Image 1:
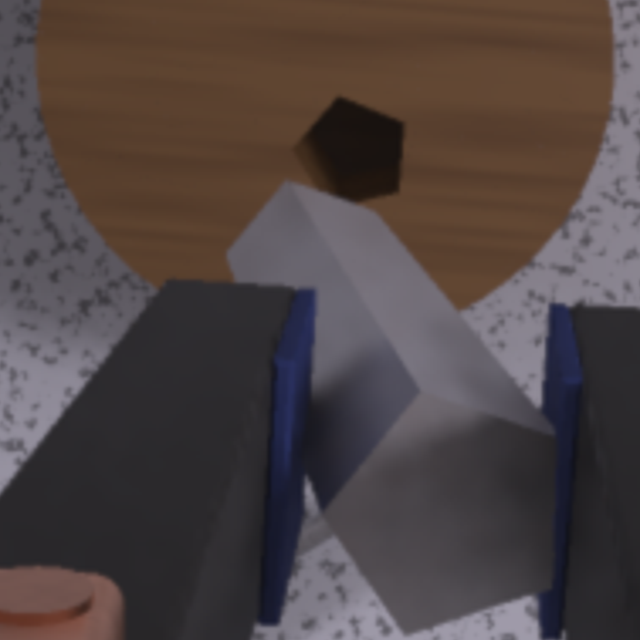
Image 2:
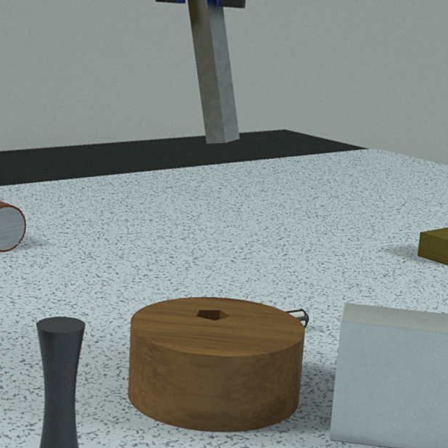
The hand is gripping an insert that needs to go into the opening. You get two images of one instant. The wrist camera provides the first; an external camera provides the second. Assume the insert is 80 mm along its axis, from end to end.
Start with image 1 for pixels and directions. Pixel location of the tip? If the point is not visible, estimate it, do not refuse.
(307, 256)

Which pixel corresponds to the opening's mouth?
(352, 153)

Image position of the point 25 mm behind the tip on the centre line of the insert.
(338, 311)

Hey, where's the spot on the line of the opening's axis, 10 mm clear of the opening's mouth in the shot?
(348, 164)

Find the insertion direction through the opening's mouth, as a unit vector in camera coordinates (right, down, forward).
[-0.04, -0.10, 0.99]

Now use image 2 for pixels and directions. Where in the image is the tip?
(222, 140)

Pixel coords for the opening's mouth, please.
(212, 314)

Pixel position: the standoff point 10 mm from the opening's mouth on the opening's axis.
(213, 295)

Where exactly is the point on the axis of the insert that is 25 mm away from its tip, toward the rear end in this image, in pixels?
(215, 85)

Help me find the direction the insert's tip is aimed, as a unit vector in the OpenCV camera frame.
[0.12, 0.95, 0.28]

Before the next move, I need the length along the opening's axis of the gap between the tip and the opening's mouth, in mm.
85.3

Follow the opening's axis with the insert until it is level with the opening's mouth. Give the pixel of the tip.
(211, 316)

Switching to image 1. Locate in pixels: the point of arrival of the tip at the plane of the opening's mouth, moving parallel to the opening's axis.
(353, 137)

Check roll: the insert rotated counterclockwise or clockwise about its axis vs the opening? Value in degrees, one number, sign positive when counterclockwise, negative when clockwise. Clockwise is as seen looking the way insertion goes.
0.9

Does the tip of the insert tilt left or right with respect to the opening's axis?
Left

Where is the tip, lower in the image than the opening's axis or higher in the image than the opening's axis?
Higher

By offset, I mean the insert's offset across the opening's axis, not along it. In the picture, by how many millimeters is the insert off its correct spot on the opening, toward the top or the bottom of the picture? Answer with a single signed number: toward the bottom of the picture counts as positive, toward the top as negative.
-2.3 mm
